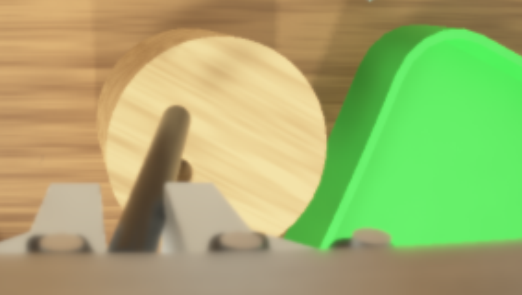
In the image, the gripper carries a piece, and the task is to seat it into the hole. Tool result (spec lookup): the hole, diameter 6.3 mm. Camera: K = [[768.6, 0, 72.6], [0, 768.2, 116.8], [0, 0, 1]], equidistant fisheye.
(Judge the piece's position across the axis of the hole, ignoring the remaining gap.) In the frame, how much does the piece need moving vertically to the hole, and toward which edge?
14 mm, toward the bottom edge
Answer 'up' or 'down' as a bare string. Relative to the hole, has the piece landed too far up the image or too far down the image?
up
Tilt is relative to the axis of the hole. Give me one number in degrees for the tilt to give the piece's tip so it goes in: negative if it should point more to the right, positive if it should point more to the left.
+13.2°
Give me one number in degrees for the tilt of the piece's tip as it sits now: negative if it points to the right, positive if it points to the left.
-13.2°
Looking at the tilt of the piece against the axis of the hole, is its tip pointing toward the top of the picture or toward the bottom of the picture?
up
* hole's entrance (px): (179, 172)
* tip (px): (176, 119)
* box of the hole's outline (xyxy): [165, 158, 193, 186]
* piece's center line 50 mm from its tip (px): (147, 207)
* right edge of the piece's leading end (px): (191, 120)
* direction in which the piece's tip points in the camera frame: [0.21, -0.25, 0.94]
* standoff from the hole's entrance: 12 mm
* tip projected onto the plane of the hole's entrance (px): (168, 110)
